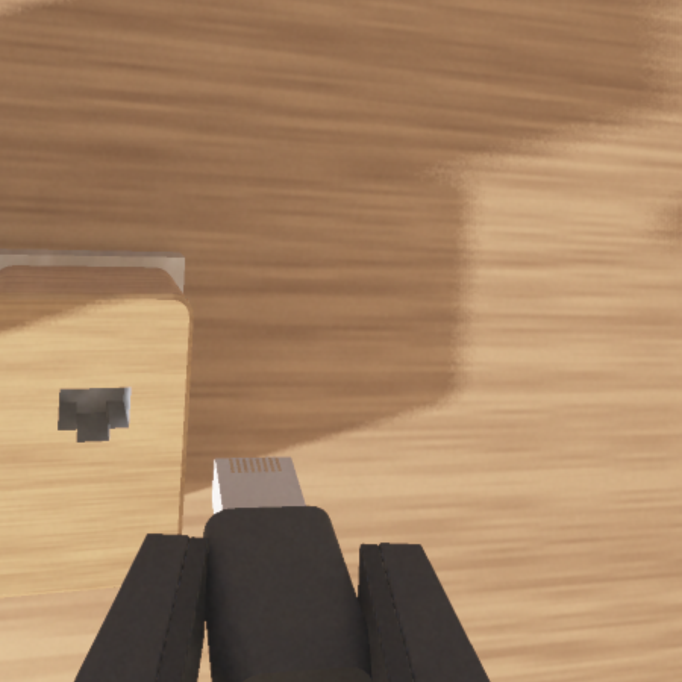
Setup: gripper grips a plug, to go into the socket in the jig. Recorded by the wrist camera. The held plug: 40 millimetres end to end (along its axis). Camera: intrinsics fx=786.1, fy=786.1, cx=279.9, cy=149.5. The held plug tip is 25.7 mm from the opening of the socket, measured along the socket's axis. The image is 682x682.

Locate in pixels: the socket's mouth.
(94, 408)
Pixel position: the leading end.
(251, 476)
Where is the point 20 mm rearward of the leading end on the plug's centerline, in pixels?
(271, 571)
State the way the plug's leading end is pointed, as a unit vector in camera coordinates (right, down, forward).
[-0.16, -0.20, 0.97]
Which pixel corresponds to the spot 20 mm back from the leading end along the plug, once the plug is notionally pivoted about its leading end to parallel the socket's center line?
(286, 542)
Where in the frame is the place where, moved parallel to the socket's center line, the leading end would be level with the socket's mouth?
(220, 417)
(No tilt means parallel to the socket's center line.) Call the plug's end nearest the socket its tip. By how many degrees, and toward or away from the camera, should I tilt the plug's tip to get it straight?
9 degrees, away from the camera.
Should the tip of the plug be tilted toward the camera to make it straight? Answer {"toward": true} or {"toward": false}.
{"toward": false}
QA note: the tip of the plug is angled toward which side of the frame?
Right
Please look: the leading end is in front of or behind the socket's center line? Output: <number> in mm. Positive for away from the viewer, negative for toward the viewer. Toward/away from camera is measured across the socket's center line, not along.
9.9
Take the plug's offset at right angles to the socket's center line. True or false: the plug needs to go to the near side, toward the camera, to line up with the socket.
True
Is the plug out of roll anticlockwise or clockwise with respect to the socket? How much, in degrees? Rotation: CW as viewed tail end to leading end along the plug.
1° anticlockwise
